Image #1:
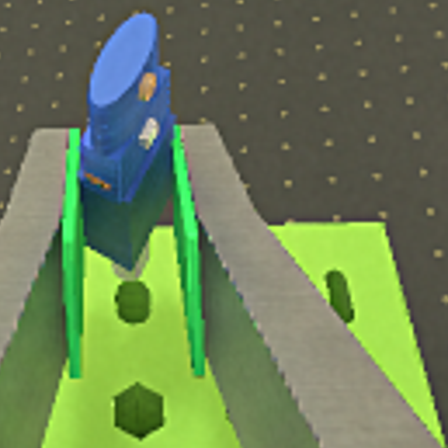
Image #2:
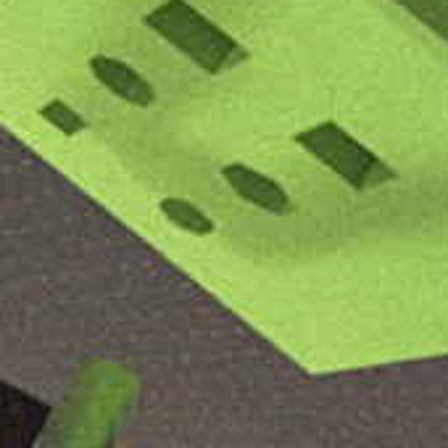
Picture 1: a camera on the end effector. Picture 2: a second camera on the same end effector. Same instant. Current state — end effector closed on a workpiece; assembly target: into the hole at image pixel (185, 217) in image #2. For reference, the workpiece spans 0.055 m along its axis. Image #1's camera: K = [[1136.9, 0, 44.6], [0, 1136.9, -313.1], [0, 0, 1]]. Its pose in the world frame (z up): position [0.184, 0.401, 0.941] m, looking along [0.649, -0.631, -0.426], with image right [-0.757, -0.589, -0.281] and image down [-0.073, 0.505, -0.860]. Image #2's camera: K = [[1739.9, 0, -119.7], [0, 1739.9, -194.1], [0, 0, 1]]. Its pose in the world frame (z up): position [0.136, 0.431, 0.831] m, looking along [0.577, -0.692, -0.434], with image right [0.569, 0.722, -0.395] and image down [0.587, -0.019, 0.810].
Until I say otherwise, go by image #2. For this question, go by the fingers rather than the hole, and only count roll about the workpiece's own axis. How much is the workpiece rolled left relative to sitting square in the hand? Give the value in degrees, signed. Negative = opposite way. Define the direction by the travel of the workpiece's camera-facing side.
-30
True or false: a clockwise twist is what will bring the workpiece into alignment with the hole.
False
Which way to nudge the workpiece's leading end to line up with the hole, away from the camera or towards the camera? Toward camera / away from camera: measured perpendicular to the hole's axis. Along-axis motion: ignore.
away
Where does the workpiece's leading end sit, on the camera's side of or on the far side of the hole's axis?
camera's side
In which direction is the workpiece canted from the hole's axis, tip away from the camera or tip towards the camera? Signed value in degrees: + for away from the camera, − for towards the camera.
14
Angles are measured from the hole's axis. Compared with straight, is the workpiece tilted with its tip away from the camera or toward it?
It's tilted with its tip away from the camera.
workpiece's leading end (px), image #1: (131, 259)
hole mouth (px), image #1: (133, 301)
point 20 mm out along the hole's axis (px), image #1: (128, 215)
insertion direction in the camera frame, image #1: [0.07, 0.89, 0.45]
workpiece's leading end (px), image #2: (110, 376)
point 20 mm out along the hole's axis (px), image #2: (85, 376)
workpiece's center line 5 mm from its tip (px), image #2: (87, 418)
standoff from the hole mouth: 2.07 cm
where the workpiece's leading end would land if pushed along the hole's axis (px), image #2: (216, 204)
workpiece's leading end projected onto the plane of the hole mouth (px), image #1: (135, 348)
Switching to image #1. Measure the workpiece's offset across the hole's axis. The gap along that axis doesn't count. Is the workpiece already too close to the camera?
Yes
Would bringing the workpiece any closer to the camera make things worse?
Yes
